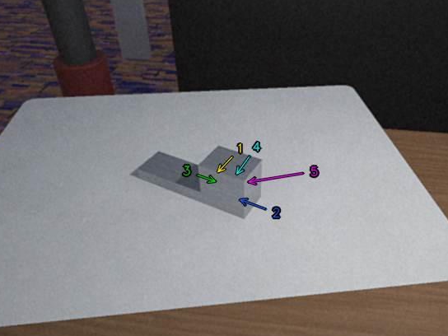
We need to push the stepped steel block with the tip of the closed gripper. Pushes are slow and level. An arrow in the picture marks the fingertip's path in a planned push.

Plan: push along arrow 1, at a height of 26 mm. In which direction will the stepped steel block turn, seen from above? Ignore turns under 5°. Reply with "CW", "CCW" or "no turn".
no turn
